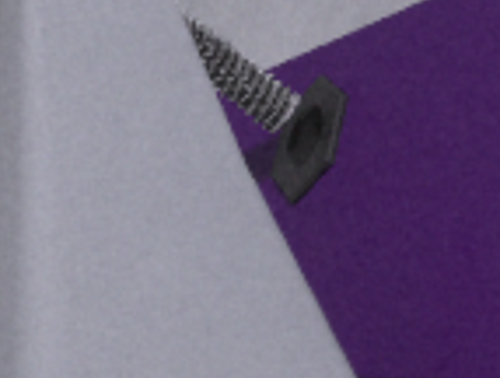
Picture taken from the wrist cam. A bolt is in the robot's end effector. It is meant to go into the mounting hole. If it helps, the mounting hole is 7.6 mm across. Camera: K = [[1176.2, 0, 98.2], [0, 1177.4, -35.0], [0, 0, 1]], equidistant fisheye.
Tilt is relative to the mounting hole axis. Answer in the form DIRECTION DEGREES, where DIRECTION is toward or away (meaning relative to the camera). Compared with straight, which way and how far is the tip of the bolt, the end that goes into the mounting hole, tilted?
toward 14

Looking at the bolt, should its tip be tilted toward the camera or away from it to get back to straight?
away

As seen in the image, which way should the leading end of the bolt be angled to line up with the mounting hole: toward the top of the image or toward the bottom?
top

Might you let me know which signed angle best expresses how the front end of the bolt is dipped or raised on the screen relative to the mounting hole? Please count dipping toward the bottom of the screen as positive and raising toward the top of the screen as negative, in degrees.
+17°

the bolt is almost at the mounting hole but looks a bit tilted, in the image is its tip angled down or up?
its tip is angled down.

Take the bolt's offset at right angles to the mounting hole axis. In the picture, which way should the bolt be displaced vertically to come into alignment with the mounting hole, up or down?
Down
